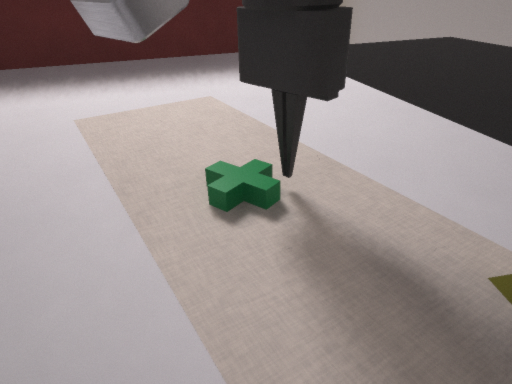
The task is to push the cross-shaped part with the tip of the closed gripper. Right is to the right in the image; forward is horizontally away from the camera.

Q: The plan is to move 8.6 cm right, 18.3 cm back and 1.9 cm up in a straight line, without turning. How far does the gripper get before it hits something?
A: All the way
